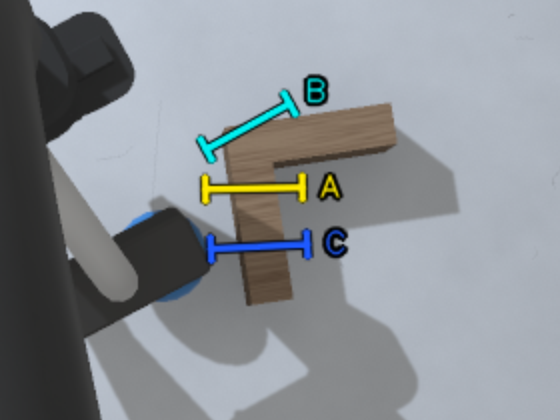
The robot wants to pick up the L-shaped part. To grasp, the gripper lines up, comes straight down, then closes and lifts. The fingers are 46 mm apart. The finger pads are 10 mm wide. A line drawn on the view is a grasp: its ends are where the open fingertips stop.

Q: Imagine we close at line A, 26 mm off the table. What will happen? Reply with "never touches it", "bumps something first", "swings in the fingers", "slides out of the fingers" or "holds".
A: holds
